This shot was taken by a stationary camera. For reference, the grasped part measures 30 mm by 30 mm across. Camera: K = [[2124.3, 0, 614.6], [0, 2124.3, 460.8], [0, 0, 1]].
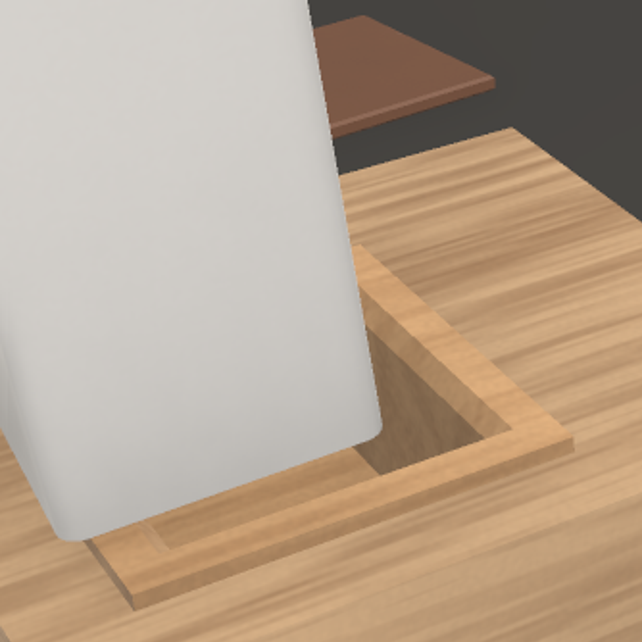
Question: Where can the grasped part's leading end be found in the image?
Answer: (177, 408)
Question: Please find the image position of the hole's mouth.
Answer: (259, 398)
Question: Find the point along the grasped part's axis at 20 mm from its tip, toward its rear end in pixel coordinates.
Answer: (131, 217)
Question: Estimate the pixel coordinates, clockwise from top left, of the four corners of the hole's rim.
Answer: (41, 371), (335, 282), (487, 426), (169, 536)
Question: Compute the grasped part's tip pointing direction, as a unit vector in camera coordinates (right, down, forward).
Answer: [0.08, 0.81, 0.58]
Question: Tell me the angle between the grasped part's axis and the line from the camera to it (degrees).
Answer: 58 deg
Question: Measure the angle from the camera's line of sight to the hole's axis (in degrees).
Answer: 57 deg
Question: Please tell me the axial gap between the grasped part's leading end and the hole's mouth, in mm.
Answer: 1.7 mm
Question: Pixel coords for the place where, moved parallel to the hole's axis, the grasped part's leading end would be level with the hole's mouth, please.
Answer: (179, 423)
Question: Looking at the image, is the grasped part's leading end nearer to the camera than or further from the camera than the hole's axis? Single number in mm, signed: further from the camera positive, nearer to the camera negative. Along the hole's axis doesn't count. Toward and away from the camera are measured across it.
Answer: -2.6
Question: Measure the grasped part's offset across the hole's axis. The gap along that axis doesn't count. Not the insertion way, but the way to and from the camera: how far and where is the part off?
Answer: 2.6 mm too close to the camera
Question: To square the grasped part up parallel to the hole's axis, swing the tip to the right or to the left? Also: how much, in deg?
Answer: left, 5 deg
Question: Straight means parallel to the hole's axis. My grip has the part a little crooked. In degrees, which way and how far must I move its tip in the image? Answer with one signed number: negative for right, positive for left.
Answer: 5°
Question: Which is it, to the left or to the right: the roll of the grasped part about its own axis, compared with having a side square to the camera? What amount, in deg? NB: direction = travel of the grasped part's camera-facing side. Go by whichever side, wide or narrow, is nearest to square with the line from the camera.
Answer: right, 11 deg
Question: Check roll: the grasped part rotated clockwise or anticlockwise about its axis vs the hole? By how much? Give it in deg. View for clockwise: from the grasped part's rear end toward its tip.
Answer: clockwise, 5 deg
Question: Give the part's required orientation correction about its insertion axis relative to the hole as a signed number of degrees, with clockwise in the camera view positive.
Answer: -5°
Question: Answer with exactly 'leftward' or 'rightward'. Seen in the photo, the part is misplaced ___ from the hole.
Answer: leftward
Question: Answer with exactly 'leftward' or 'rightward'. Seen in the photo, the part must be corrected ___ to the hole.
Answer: rightward
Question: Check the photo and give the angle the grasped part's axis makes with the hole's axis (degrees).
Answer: 5 deg
